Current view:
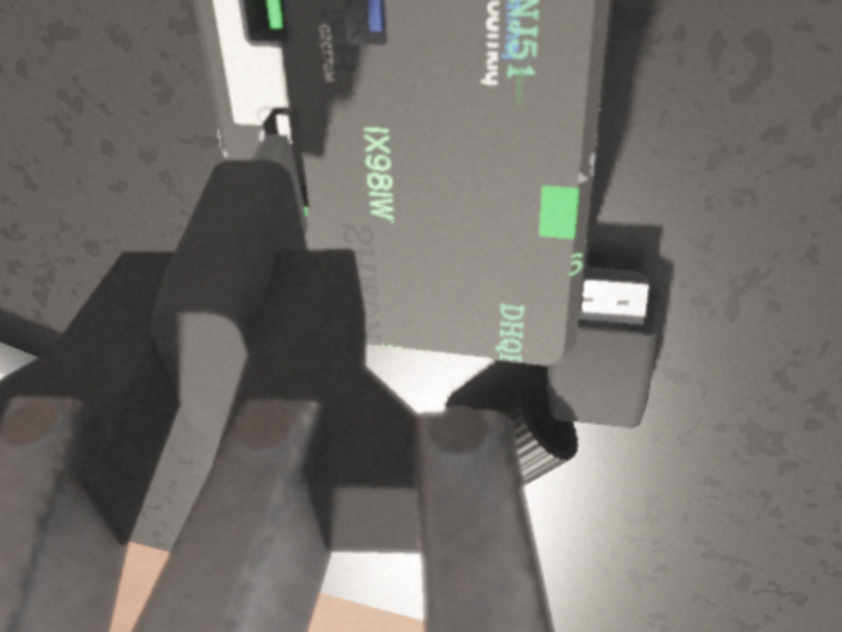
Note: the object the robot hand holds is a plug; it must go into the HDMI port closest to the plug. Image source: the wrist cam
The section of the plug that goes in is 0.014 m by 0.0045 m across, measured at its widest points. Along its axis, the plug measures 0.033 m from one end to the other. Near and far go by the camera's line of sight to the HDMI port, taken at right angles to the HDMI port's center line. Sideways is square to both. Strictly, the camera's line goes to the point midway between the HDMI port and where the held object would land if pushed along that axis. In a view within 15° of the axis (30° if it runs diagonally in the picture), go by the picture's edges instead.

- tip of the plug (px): [281, 181]
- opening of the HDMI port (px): [285, 158]
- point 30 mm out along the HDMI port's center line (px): [182, 283]
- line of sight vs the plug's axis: 38.2 degrees
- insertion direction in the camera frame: [0.22, -0.56, 0.80]
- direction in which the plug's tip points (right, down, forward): [0.08, -0.68, 0.73]
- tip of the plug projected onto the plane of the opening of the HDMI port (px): [299, 158]

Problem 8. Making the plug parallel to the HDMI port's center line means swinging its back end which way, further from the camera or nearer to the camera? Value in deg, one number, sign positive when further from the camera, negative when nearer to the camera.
-1.2

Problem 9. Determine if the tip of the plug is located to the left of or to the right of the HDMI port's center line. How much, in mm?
1.4 mm right

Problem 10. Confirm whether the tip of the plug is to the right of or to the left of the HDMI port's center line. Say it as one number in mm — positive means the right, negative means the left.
1.4

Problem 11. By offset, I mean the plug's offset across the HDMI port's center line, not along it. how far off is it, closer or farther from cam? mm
closer, 1.3 mm

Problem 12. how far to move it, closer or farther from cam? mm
farther, 1.3 mm

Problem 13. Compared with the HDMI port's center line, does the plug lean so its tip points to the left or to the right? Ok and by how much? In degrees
11.4 degrees left

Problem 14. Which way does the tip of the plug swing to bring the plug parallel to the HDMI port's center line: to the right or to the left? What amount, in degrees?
11.4 degrees right
